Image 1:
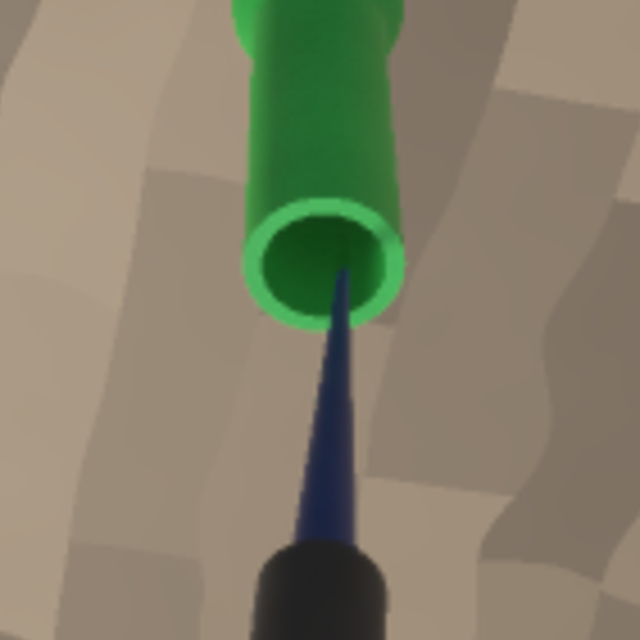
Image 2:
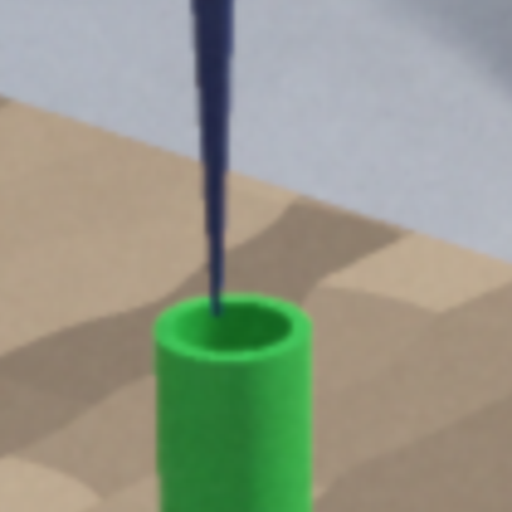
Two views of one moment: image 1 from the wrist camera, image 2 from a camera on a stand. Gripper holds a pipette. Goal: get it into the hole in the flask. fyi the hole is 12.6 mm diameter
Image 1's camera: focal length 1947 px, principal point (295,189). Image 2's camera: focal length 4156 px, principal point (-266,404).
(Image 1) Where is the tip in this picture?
(343,272)

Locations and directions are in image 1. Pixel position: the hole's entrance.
(324,266)

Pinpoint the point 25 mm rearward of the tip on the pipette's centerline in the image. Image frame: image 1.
(333,410)

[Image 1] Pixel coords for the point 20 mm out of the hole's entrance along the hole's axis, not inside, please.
(326,387)

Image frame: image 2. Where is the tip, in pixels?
(216,313)

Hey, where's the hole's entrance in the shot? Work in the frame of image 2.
(232,327)

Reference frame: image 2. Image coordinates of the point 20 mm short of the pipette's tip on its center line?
(214,143)

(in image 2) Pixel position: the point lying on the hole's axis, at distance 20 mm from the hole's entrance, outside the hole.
(229,148)

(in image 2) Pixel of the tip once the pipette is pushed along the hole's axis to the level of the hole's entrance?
(216,323)

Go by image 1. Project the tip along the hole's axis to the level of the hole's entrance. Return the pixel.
(343,266)

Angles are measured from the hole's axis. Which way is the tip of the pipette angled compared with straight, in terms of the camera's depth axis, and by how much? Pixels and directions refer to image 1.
Away from the camera, 5°

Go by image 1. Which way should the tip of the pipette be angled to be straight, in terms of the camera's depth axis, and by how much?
Toward the camera, 5°

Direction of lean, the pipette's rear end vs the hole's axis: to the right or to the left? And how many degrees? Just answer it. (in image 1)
3 deg left

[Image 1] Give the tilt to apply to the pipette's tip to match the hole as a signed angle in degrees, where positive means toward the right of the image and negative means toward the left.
-3°

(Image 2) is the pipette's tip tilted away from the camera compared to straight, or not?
yes
